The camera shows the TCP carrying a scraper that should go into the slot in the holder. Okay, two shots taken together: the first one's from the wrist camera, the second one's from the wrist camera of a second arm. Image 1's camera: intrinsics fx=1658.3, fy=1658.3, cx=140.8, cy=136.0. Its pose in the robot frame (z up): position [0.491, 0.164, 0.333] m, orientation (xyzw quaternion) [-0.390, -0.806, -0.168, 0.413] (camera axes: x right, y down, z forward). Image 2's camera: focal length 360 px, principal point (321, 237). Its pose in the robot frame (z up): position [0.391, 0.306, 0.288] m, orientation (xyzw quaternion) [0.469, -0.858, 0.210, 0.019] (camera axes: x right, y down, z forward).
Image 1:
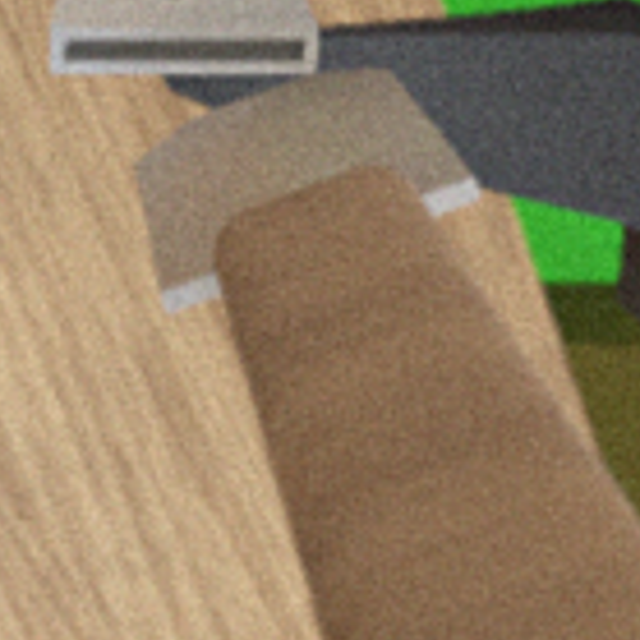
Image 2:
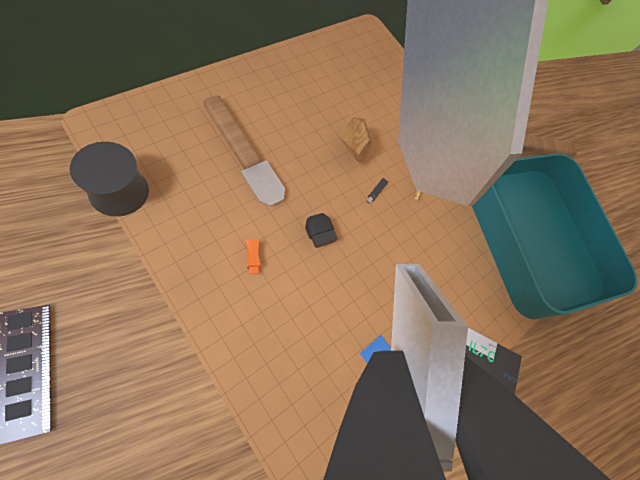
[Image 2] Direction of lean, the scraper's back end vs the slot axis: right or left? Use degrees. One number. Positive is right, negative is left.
1.3

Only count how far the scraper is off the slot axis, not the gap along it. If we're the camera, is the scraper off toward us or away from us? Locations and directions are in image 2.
toward us

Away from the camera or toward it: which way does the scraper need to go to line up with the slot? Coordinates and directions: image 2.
away

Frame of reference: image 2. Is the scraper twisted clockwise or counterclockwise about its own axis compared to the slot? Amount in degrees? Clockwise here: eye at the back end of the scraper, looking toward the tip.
counterclockwise, 20.5°

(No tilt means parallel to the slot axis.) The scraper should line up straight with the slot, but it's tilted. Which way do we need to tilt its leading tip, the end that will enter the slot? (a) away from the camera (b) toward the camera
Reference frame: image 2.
b

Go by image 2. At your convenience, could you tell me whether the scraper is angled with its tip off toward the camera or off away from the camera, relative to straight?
Away

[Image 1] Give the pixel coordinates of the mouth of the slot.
(184, 50)

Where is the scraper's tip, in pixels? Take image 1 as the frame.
(252, 100)

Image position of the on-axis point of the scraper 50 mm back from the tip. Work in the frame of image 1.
(344, 298)

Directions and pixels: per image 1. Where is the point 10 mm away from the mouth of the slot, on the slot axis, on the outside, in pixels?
(186, 75)

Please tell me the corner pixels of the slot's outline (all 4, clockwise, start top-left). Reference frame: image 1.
(62, 38), (305, 38), (304, 63), (63, 62)

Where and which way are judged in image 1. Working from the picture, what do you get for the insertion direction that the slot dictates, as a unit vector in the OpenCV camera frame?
[0.00, -0.31, 0.95]

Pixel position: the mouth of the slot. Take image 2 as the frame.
(424, 288)

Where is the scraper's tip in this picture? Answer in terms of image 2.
(441, 197)

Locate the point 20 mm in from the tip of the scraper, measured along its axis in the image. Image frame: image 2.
(456, 61)

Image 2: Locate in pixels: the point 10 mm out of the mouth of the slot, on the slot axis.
(428, 238)

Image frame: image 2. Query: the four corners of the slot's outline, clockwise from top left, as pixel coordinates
(402, 265), (415, 266), (456, 321), (438, 321)

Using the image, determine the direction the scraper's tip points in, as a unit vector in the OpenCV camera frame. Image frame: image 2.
[0.00, 0.95, 0.31]

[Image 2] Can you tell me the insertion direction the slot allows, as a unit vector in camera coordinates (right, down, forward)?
[0.00, 0.97, 0.25]

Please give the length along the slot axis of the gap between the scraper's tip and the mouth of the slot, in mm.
18.5 mm

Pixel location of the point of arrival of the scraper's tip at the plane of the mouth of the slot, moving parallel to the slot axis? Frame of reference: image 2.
(432, 302)

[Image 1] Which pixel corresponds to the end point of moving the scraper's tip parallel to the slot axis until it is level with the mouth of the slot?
(241, 52)
